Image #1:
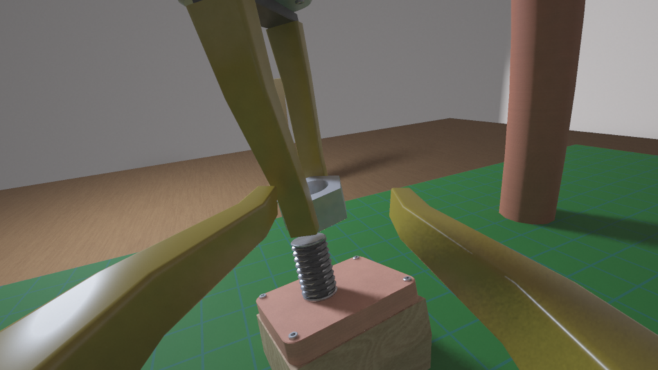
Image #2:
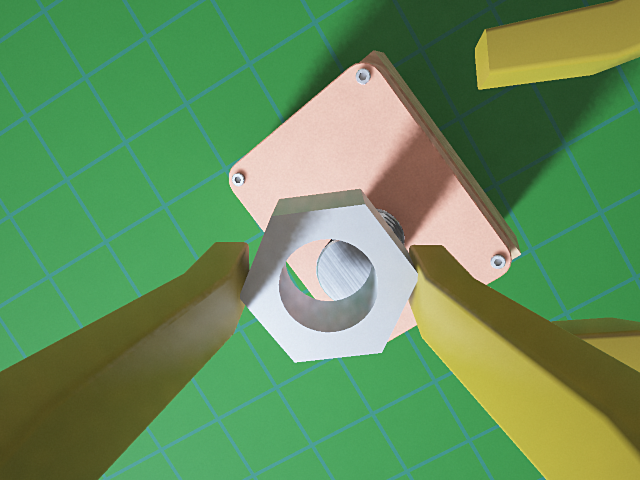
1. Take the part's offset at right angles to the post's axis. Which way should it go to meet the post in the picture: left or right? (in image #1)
Left

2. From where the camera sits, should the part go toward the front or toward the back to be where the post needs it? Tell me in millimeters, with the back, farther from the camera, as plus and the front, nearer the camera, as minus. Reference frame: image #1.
-1.8 mm

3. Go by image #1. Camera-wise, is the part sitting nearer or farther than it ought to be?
farther

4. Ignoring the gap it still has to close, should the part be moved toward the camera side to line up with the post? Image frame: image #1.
Yes

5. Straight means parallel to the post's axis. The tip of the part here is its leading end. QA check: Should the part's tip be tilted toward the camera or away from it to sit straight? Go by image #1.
The tip should be tilted 13.7° toward the camera.

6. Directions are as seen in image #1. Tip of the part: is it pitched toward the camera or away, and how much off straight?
Away, 13.7°

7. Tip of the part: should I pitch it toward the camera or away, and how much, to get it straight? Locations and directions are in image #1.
Toward, 13.7°

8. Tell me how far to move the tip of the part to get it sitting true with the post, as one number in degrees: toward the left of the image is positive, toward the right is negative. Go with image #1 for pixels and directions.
2.9°

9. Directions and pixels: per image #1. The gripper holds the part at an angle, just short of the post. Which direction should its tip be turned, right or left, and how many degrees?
Left, 2.9 degrees
